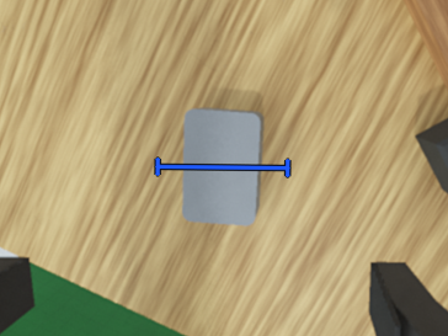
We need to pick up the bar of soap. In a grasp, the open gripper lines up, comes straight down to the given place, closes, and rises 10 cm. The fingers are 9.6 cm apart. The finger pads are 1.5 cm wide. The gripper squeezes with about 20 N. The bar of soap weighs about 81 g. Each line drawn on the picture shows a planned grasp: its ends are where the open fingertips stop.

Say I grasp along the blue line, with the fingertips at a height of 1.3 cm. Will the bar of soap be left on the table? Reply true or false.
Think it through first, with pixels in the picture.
Open fingertips: (157, 166) and (287, 168)
Way in: clear.
The fingers overlap it by 1.1 cm from their tips.
Width at the pads: 5.2 cm
Once gripped, the pads press on it head-on.
Weight: about 81 g
Center of mass: (224, 165), 0.1 cm horizontally from the middle of where it's gripped
The pads can hold that.
Answer: false
